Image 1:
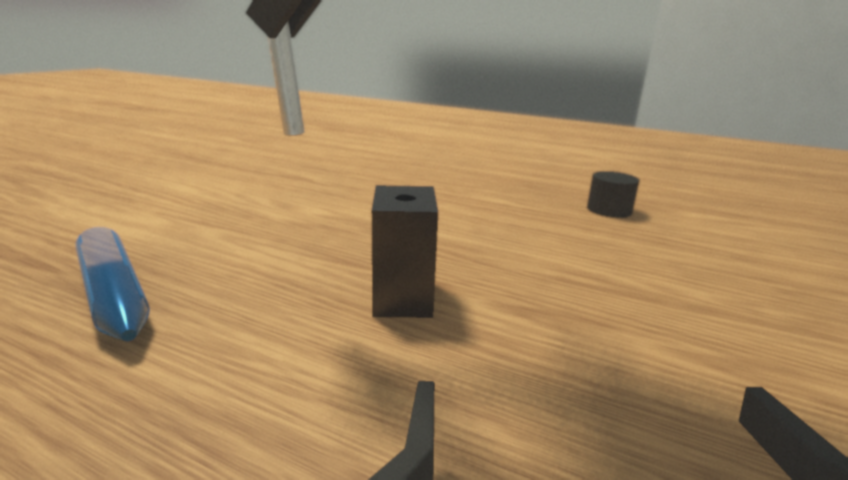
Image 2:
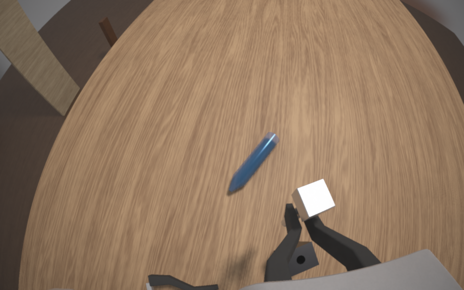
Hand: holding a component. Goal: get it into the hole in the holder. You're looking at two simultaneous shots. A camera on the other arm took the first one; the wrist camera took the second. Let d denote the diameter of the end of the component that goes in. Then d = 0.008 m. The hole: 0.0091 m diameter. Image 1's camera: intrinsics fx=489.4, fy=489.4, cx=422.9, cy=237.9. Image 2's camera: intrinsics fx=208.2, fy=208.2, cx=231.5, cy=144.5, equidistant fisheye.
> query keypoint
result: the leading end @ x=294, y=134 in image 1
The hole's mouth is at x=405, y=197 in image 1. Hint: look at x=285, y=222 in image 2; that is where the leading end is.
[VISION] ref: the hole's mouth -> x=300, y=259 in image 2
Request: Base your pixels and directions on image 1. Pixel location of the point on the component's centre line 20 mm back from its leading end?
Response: x=285, y=80

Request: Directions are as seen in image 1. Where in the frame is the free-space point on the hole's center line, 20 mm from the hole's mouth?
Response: x=406, y=151

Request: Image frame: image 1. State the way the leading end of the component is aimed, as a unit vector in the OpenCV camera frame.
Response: [0.06, 0.92, 0.38]

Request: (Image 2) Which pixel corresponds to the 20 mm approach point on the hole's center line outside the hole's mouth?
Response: x=307, y=261

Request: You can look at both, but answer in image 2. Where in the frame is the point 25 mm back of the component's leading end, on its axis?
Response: x=292, y=217

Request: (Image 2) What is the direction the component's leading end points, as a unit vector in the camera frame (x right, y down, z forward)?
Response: [0.02, 0.51, 0.86]

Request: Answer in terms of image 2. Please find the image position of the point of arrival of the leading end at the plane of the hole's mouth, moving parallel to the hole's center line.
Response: x=279, y=224

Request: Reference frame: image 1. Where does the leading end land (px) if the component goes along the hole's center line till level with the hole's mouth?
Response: x=299, y=203

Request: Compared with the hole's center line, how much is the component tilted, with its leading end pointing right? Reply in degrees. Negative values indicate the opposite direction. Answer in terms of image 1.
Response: 5.1

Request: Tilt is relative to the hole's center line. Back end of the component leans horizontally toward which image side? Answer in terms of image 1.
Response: Left

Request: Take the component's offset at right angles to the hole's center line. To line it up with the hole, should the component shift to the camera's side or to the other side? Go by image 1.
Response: the other side

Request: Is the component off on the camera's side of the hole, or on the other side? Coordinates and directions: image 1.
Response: the camera's side

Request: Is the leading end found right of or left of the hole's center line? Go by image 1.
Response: Left

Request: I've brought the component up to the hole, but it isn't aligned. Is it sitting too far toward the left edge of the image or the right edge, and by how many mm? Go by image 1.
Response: The left edge, 44.0 mm

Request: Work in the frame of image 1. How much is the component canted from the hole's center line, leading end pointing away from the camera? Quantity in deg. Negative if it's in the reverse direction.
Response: -2.2
